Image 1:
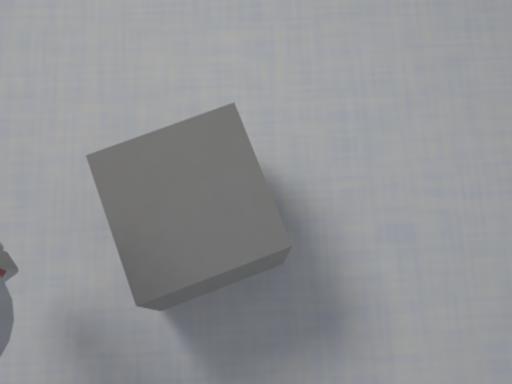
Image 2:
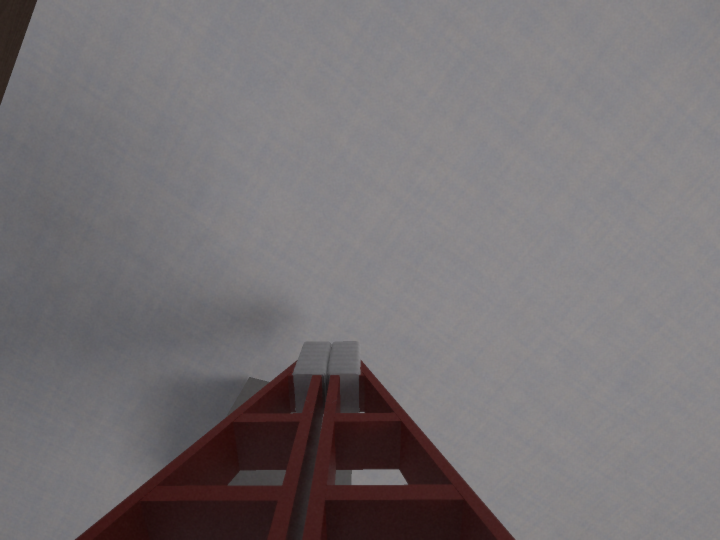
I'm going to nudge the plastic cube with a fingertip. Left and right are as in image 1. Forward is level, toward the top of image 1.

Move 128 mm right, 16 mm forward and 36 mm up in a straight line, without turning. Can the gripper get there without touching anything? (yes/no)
no
